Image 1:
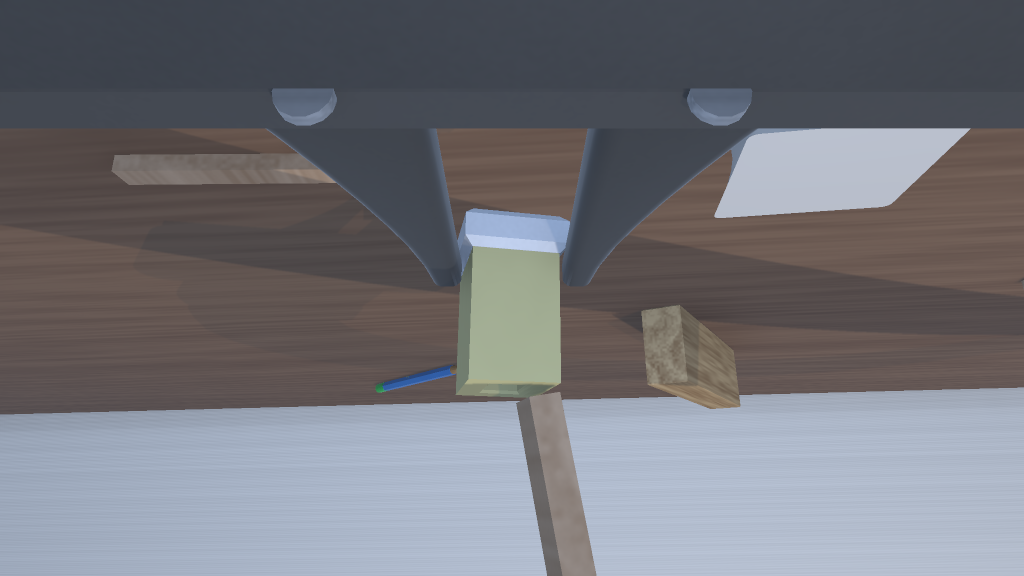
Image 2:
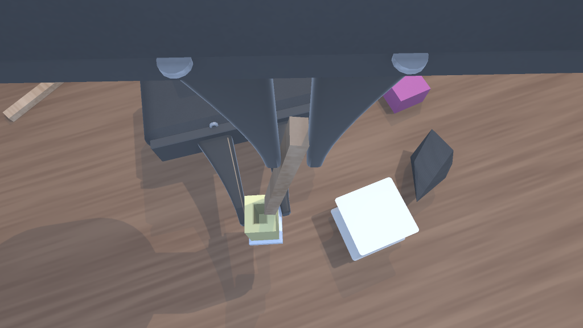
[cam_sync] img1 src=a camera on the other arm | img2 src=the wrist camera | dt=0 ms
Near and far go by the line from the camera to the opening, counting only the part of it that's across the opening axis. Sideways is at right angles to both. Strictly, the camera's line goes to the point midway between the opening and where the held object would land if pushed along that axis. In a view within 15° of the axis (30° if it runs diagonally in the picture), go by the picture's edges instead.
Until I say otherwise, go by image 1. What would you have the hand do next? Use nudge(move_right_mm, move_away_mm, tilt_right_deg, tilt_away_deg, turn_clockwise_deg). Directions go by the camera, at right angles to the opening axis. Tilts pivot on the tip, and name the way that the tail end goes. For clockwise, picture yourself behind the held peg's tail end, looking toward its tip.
nudge(-5.5, 1.8, -11, -3, -2)
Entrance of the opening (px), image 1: (504,389)
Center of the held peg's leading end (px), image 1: (537,397)
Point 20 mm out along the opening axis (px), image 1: (503,514)
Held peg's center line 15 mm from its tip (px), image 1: (555,491)
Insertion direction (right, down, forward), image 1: [0.01, -0.95, 0.31]
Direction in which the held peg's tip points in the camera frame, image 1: [-0.18, -0.95, 0.26]
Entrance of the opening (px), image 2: (259,213)
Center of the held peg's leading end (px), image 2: (269,205)
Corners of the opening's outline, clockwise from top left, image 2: (253,203), (266,203), (266,222), (253,223)
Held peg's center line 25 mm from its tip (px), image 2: (276,190)
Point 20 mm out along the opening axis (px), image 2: (254,201)
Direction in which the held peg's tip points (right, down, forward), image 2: [-0.16, 0.36, 0.92]
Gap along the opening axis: 0.002 m
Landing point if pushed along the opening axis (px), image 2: (270,206)
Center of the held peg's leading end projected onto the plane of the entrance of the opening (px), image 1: (537,388)
